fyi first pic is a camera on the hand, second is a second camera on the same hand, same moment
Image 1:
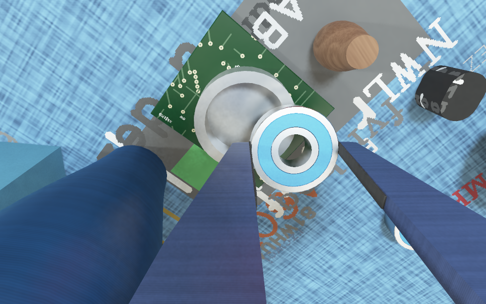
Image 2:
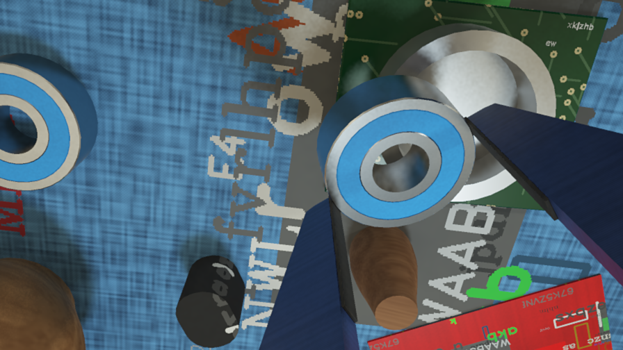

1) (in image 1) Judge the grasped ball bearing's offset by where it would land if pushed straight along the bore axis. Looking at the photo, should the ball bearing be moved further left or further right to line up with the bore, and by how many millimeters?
Further left, 17 mm
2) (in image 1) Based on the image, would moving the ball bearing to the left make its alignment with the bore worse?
No
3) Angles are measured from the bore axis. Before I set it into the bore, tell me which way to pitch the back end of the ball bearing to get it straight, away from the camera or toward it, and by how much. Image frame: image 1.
Away from the camera by 12°
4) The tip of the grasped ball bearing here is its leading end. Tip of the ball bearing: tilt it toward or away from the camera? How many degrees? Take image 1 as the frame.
Toward, 12°
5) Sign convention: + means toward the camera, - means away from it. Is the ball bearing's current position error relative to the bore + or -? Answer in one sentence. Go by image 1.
The error is -.
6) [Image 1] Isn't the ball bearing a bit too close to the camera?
No
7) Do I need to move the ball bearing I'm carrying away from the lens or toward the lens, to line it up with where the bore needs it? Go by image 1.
I need to move it toward the lens.
